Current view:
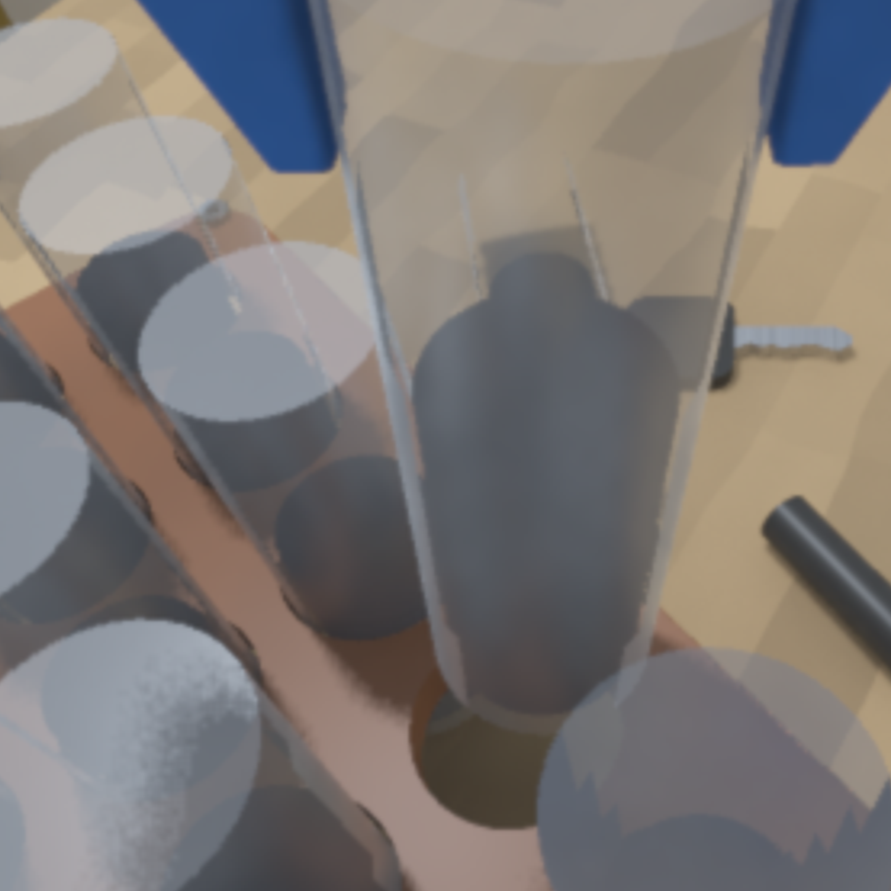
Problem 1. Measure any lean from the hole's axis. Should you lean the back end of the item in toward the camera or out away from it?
away

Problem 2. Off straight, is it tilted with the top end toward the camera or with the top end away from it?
Top toward

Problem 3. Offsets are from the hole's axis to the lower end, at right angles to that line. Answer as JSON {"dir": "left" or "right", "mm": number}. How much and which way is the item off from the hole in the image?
{"dir": "right", "mm": 5.9}

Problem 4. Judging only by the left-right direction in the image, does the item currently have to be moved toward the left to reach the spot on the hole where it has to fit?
Yes

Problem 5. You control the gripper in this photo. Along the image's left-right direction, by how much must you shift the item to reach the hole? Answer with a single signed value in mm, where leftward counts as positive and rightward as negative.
+5.9 mm

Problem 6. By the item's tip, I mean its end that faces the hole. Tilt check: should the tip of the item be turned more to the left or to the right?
right

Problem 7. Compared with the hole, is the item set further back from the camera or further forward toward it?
Further back
